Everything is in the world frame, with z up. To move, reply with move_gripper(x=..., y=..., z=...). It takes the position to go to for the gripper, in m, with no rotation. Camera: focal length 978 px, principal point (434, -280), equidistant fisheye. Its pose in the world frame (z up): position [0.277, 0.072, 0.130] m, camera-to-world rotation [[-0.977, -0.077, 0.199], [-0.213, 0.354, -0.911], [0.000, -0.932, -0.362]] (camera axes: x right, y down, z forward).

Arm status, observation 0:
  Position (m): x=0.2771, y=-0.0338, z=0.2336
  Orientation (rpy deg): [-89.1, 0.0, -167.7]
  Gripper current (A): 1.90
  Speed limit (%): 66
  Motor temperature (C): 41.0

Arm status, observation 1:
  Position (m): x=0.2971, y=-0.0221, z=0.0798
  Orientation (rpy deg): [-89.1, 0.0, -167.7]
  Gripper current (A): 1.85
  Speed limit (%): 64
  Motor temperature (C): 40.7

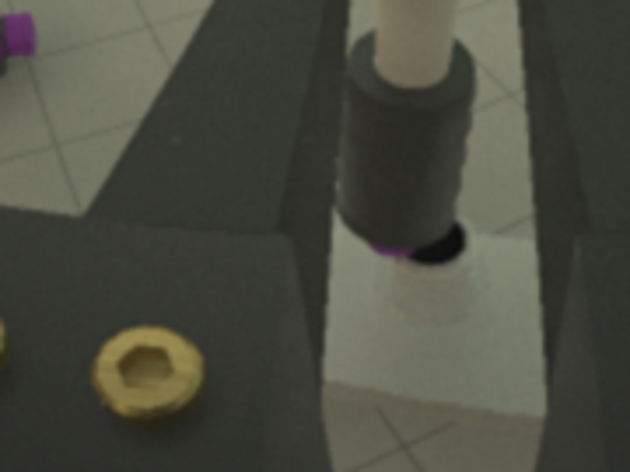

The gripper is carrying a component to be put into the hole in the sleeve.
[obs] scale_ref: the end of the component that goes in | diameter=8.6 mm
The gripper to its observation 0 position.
move_gripper(x=0.2771, y=-0.0338, z=0.2336)

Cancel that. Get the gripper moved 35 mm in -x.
move_gripper(x=0.2621, y=-0.0221, z=0.0798)
